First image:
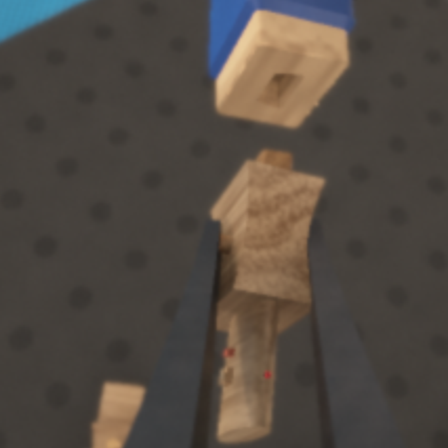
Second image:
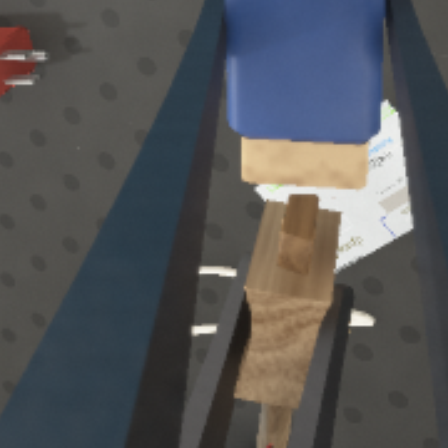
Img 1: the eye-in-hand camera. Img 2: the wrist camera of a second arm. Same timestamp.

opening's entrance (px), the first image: (279, 90)
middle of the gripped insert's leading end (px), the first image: (267, 164)
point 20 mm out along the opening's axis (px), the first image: (282, 197)
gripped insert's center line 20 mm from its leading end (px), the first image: (256, 284)
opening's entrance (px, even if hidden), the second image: (311, 138)
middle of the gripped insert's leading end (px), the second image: (300, 214)
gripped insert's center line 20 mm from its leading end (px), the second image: (287, 326)
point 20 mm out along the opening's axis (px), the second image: (310, 260)
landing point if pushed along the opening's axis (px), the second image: (300, 131)
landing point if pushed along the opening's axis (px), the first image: (266, 93)
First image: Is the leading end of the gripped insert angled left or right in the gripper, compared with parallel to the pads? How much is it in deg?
right, 6°
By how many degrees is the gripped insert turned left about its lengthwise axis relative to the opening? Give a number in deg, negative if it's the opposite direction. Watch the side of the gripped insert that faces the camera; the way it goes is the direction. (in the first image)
1
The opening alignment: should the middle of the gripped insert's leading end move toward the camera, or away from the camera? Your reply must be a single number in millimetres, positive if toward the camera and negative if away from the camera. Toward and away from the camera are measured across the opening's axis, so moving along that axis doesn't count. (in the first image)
1
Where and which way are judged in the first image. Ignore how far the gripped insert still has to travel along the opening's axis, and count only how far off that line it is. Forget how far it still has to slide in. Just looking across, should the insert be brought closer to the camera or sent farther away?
closer
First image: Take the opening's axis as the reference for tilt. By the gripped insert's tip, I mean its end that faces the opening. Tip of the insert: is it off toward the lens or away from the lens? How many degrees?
Away from the lens, 2°
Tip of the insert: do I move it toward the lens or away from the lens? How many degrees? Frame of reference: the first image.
Toward the lens, 2°
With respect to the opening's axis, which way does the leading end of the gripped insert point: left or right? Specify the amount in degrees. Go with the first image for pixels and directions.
right, 6°
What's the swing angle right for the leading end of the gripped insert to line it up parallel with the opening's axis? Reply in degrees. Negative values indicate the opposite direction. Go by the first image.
-6
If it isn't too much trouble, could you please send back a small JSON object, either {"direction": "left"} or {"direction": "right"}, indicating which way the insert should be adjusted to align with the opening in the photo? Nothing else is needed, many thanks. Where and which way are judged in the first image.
{"direction": "right"}
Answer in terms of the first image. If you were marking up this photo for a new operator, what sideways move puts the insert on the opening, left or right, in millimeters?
Right, 2 mm
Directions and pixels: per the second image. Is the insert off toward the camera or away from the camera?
away from the camera
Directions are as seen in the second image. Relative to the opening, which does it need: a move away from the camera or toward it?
toward
